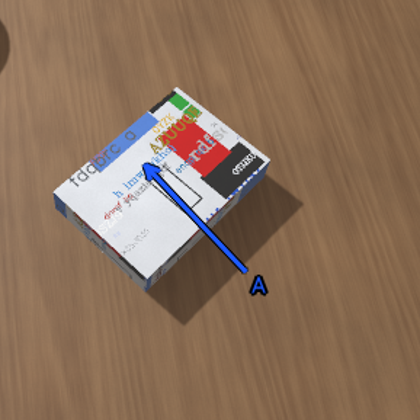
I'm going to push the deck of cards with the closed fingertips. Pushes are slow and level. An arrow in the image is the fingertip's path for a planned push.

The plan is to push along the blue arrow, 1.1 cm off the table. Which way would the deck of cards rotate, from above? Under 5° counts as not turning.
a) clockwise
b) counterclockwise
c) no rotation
c
